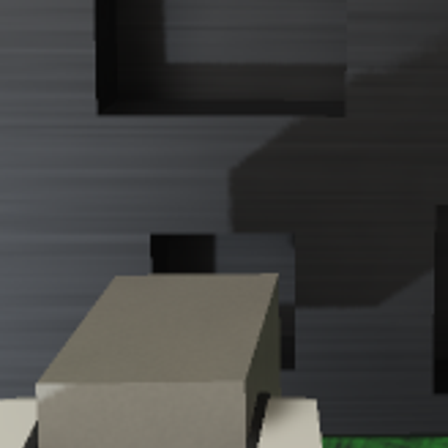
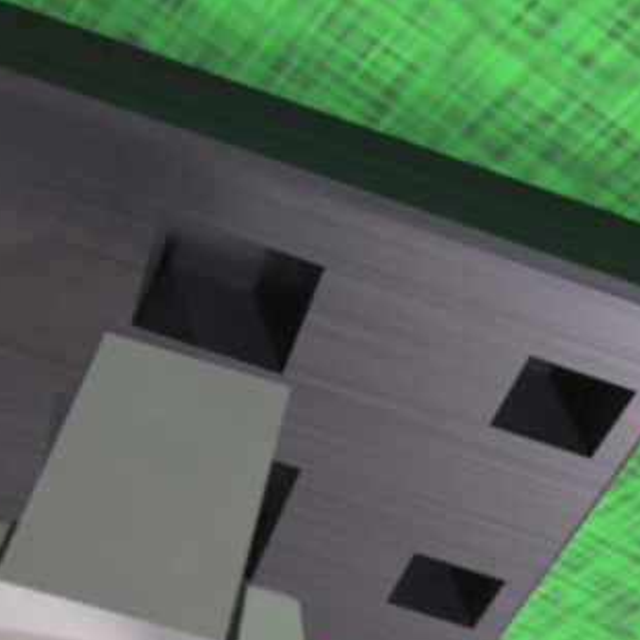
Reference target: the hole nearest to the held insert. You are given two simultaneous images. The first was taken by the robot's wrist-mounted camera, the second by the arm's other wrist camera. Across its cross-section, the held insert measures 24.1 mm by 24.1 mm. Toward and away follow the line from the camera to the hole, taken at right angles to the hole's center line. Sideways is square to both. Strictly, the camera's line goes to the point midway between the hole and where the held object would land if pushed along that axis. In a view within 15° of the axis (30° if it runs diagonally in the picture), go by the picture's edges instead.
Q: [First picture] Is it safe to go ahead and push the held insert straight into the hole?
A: Not yet. Move the held insert 1 mm right and 1 mm farther from the camera. Then push it straight in.

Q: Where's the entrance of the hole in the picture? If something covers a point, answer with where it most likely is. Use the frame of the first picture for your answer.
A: [223, 302]

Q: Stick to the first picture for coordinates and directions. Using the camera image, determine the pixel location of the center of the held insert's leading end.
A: [199, 351]

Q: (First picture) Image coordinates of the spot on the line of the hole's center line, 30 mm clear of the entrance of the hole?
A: [193, 381]

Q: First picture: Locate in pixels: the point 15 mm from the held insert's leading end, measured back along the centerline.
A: [179, 398]

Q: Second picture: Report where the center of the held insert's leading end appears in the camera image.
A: [181, 418]

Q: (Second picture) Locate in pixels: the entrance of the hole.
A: [224, 297]

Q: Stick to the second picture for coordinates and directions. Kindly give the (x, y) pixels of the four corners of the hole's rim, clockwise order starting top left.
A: [160, 210], [325, 266], [282, 375], [130, 325]

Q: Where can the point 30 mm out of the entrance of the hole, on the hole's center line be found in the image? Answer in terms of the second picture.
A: [163, 459]

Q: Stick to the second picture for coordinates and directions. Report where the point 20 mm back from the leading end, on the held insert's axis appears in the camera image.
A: [135, 549]

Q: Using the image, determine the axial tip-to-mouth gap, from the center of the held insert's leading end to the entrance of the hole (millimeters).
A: 22

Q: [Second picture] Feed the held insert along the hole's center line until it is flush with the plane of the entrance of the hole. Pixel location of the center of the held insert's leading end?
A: [225, 302]

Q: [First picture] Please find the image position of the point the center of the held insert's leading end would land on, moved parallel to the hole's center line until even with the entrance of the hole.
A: [221, 296]
